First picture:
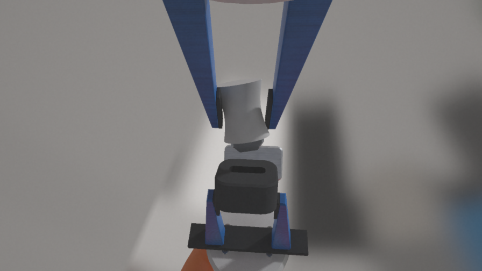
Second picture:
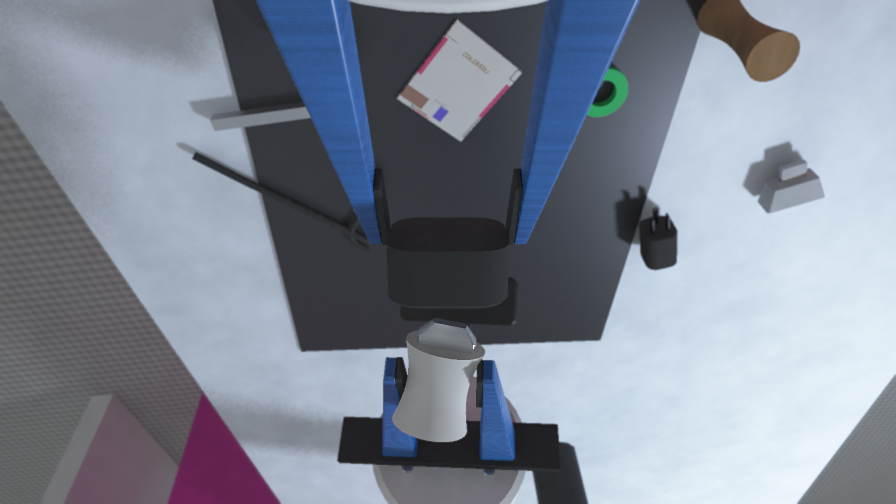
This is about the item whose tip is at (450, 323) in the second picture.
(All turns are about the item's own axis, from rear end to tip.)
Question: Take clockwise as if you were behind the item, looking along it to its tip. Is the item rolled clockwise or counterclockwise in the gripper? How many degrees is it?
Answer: 0.0 degrees
